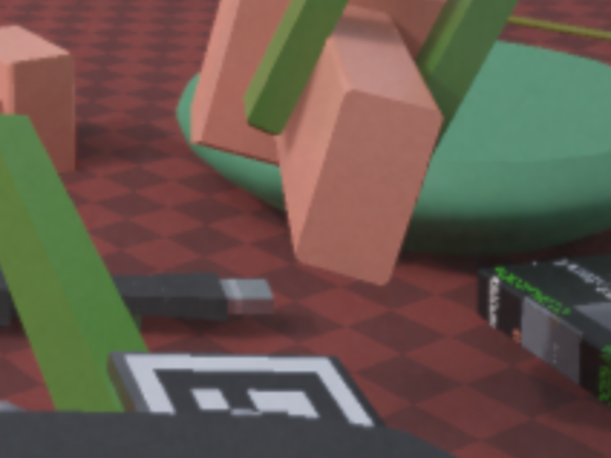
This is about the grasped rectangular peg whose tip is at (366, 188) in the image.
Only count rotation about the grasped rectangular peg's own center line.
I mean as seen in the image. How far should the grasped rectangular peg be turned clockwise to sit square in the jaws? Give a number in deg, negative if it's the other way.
8.9
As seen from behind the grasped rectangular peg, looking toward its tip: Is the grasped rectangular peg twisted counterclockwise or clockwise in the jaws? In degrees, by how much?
8.9° clockwise
